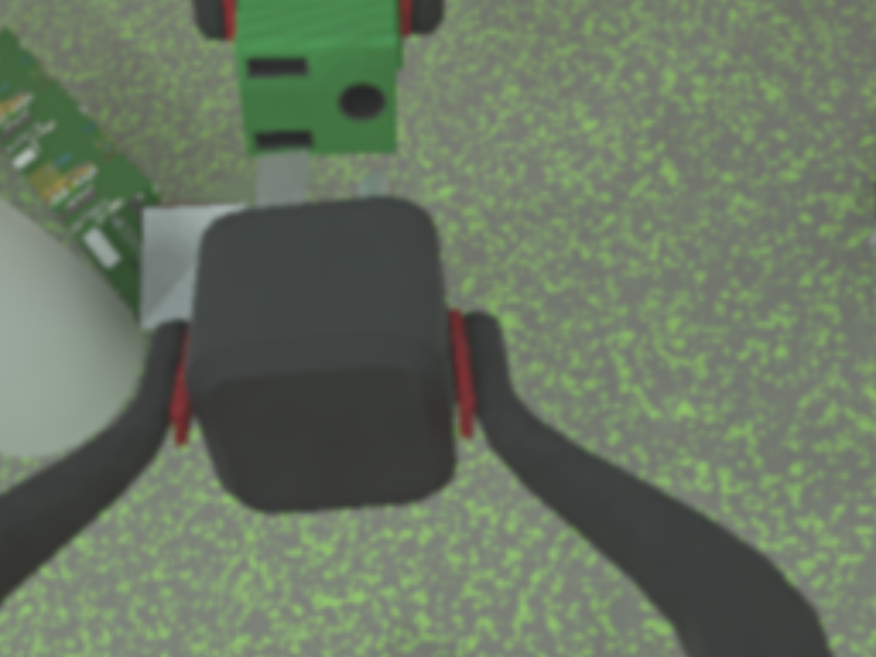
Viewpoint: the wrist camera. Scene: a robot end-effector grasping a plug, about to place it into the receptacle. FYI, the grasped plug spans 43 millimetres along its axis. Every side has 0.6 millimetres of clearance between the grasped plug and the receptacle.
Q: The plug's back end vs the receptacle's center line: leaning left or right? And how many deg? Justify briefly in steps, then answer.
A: Tip at (331, 189)
30 mm back along its center line: (327, 360)
If it were straight, that would be at (330, 368)
The difference has a component of 3.2 px left
At about 8.5 px/mm, that's 3.2 / 8.5 = 0.4 mm
Its back end leans asin(0.4 / 30) = 1° that way, so its tip points right
So: 1 degree left

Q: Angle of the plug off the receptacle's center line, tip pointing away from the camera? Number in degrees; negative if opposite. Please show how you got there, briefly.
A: Tip at (331, 189)
30 mm back along its center line: (327, 360)
If it were straight, that would be at (330, 368)
The difference has a component of 7.9 px towards the camera
At about 5.32 px/mm, that's 7.9 / 5.32 = 1.5 mm
Its back end leans asin(1.5 / 30) = 3° that way, so its tip points away from the camera
So: +3

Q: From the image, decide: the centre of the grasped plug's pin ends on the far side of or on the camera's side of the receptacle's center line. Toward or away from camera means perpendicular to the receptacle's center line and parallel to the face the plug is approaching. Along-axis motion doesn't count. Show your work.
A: Tip at (331, 189), receptacle at (318, 103)
Gap along the axis ≈ 13.8 mm
Pushed straight in, it lands at (332, 117)
Its miss has a component of 14.0 px away from the camera
Scale that way ≈ 5.68 px/mm
Offset = 14.0 / 5.68 = 2.5 mm
So: Far side

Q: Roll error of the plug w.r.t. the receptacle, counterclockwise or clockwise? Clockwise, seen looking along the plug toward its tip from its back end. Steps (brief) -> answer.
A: Across its tip, its midline runs from (270, 195) to (393, 183)
Matched to the receptacle, that would run from (269, 190) to (394, 188)
So it's rolled about 6° counterclockwise
So: Counterclockwise

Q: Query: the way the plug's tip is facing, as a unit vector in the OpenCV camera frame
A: [0.01, -0.77, 0.63]
